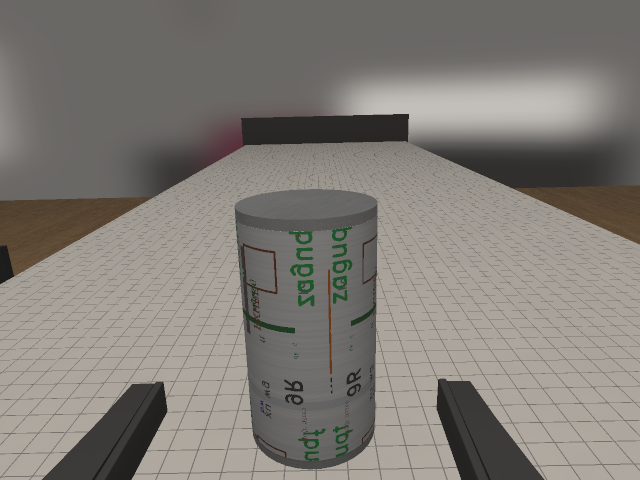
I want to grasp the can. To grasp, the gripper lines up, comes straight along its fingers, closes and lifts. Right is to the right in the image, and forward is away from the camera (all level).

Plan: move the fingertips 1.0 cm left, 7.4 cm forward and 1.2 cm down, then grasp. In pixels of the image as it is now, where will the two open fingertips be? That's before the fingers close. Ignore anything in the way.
[199, 319] and [372, 317]

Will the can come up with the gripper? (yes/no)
no
